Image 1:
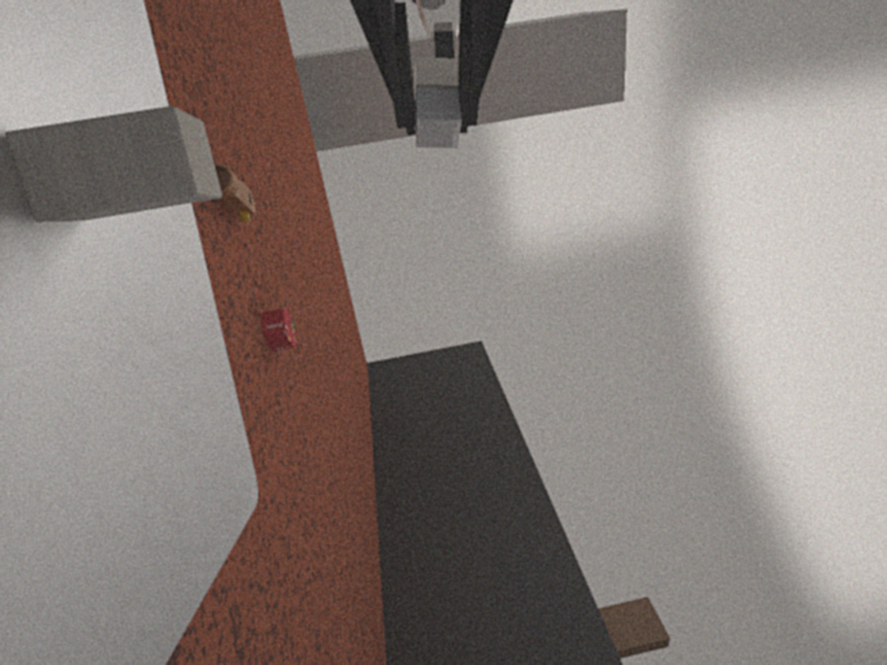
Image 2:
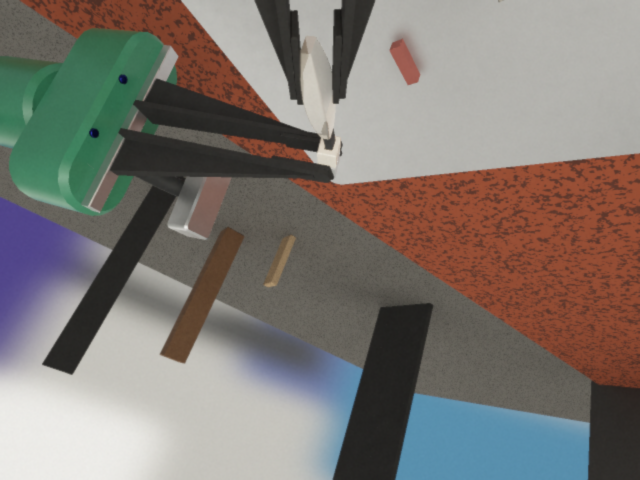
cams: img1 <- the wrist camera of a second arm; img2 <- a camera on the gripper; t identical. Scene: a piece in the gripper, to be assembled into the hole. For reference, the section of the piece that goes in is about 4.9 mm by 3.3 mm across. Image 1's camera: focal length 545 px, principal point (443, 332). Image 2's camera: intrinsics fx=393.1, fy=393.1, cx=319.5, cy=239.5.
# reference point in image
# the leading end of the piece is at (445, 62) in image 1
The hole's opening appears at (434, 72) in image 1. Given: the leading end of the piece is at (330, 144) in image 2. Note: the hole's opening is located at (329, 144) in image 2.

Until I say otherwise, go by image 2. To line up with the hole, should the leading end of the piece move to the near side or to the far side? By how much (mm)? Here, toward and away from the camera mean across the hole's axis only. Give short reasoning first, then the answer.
Image 2: tip at (330, 144), hole at (329, 144)
Image 1: tip at (445, 62), hole at (434, 72)
Let g be the gap along the axis, d the offset away from image 2's camera, and s the offset to the right in image 2
s ≈ 0.7 mm
In image 2 it looks 0.0 mm out along the axis: 0.51 g + 0.86 d = 0.0
In image 1 it looks 3.0 mm across the axis (right is positive): -0.95 d - 0.31 s = 3.0
Solving: g = 5.7 mm, d = -3.4 mm
Answer: 3.4 mm to the far side
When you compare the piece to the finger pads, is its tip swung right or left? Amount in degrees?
8° right
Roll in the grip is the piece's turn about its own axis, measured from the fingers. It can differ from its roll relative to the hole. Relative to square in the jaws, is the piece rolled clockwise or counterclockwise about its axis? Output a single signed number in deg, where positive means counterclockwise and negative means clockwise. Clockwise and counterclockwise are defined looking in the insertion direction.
-17
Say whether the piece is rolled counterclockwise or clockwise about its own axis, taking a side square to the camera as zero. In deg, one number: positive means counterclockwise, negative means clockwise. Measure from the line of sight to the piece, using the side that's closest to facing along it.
-26
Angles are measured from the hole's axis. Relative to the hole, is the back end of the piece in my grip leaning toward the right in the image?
No
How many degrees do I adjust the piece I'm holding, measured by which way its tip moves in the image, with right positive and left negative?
-8°
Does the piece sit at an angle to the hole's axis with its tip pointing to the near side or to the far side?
near side
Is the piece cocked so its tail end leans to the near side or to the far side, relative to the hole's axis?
far side
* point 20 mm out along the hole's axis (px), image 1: (431, 24)
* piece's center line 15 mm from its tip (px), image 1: (442, 20)
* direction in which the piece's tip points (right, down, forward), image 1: [0.05, 0.94, -0.34]
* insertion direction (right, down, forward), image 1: [0.05, 0.88, -0.48]
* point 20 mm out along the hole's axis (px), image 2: (329, 117)
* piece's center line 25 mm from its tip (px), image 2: (322, 106)
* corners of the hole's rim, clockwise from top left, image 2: (326, 139), (334, 140), (331, 150), (323, 149)
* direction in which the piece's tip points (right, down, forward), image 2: [0.15, 0.33, 0.93]
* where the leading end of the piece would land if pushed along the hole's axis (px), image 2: (330, 151)
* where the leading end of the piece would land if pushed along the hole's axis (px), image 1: (446, 77)
